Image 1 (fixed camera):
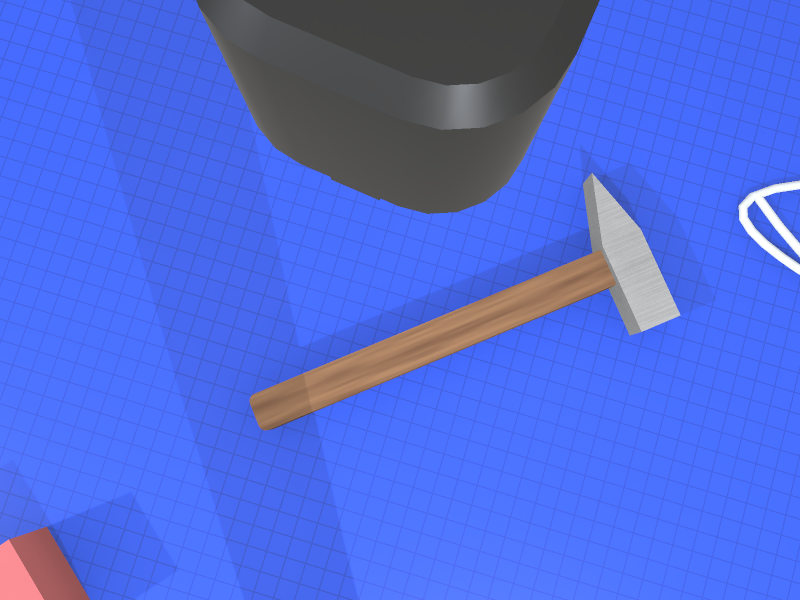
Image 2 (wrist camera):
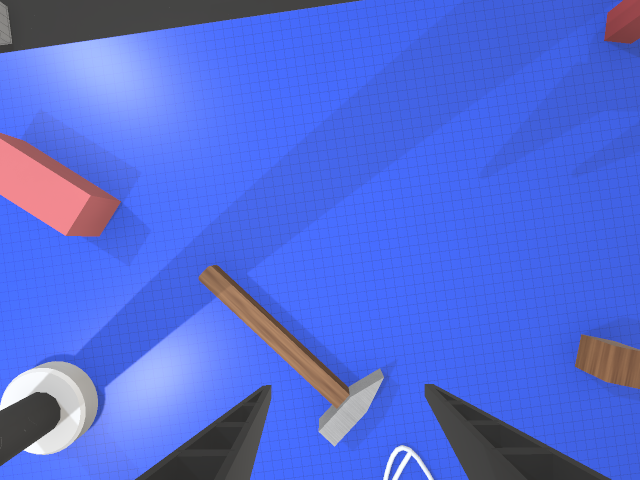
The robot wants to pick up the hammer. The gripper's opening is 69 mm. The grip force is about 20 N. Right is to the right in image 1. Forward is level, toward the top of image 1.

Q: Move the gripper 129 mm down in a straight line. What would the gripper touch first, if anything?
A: Nothing
